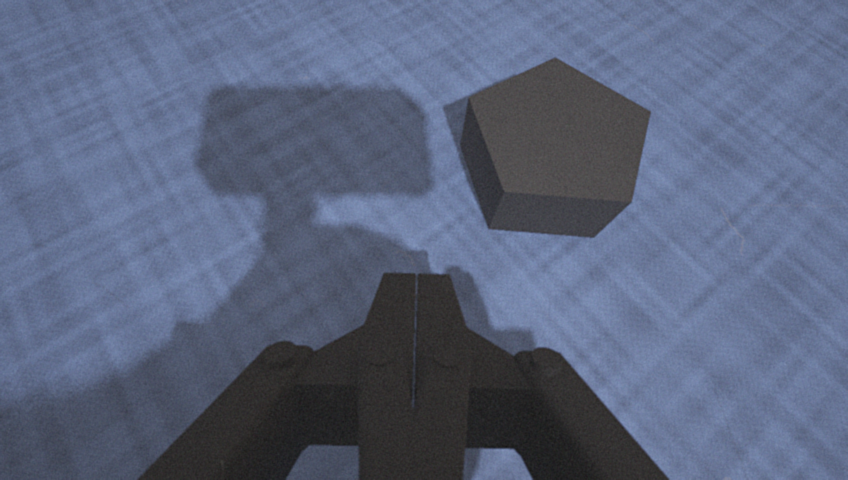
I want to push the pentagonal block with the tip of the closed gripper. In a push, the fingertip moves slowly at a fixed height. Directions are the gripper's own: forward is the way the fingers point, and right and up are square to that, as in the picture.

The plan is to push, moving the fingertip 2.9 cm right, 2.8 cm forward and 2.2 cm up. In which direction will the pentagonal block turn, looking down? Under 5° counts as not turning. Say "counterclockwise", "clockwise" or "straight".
straight

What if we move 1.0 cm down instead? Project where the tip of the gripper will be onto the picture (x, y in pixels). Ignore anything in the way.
[415, 332]
